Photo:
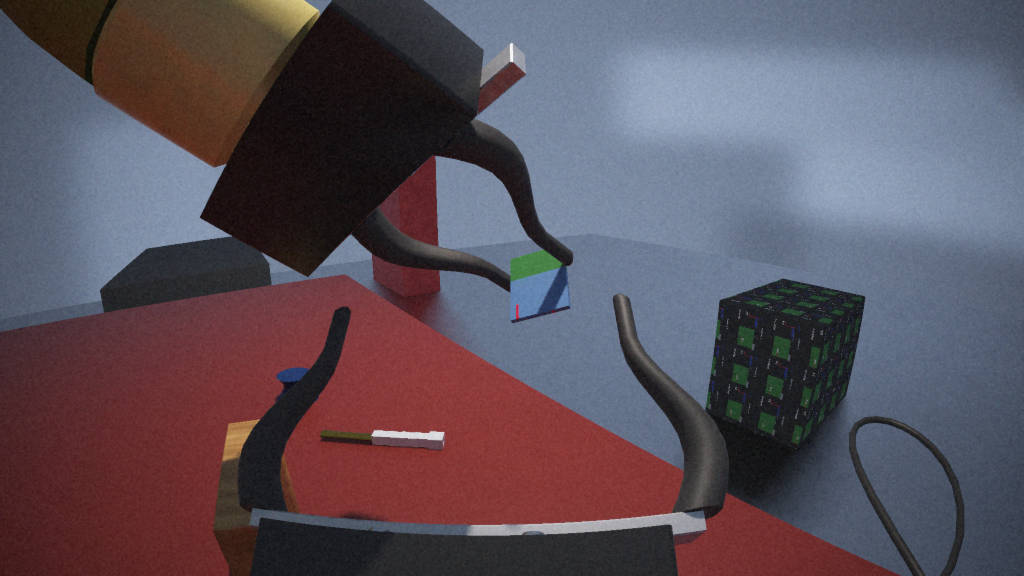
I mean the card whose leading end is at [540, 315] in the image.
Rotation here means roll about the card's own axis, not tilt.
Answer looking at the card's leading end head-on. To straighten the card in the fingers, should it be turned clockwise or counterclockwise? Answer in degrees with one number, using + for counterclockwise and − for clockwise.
20

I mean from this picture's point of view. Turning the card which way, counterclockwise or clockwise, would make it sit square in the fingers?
Counterclockwise

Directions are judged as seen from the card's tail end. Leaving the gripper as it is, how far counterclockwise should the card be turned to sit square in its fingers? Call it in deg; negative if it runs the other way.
-20

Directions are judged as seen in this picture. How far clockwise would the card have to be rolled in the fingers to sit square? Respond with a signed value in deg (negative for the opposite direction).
-20
